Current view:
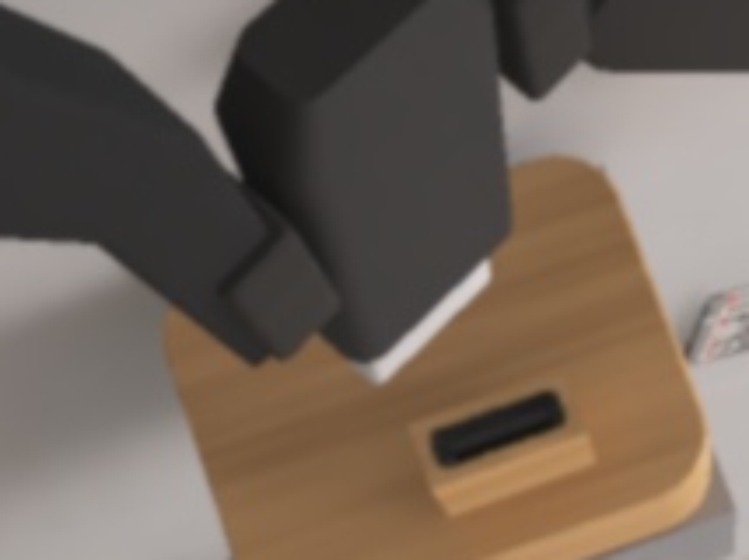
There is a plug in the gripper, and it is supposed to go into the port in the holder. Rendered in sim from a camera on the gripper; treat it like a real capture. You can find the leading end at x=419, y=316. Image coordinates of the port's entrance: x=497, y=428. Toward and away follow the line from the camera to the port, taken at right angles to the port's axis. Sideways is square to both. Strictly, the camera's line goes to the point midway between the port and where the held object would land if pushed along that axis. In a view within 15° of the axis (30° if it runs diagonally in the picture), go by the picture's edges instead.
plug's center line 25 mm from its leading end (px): x=388, y=192
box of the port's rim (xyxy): [427, 387, 568, 471]
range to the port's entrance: 20.3 cm
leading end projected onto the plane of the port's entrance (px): x=482, y=435

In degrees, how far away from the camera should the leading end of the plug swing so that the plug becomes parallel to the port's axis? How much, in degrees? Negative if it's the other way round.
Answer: 2

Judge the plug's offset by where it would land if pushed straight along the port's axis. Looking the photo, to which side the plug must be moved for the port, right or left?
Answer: Right

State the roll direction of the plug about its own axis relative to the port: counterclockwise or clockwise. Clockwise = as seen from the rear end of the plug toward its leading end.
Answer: counterclockwise

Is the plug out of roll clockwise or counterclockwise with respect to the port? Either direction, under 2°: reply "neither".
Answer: counterclockwise

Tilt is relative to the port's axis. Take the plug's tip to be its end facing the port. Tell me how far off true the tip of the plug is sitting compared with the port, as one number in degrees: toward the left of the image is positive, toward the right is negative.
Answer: 6°
